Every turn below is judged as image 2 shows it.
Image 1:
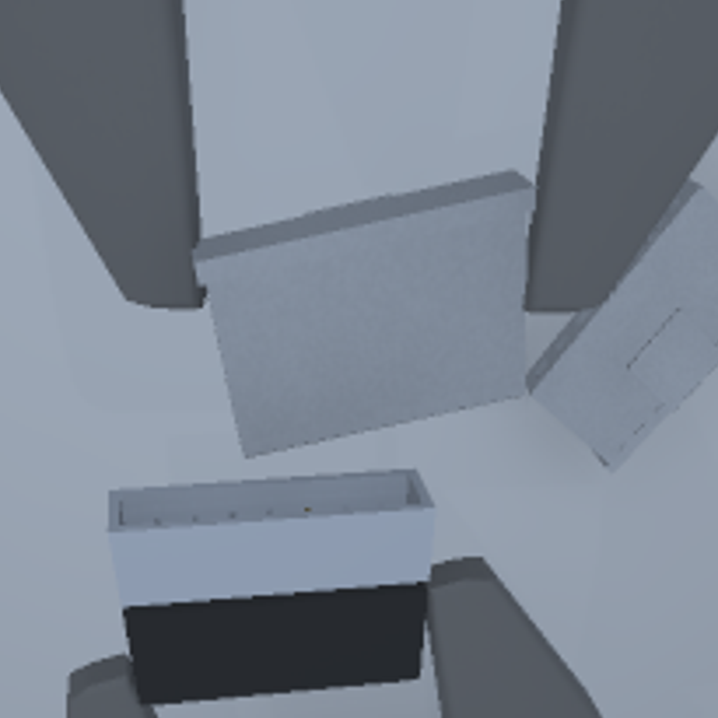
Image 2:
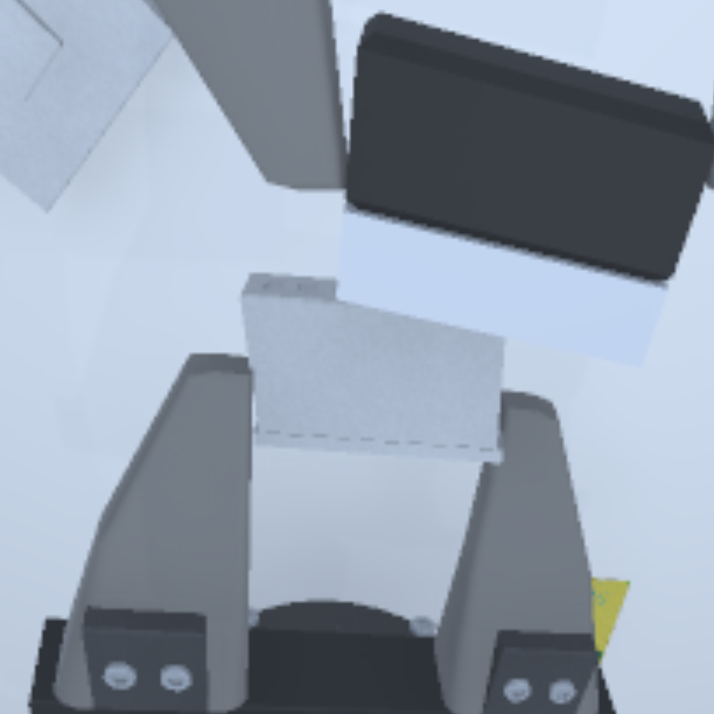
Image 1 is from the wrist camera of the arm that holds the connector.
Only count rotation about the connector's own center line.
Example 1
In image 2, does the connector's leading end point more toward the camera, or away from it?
toward
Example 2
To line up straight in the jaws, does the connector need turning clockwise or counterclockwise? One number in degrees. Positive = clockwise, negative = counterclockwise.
-11
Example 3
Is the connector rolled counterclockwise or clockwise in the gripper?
clockwise
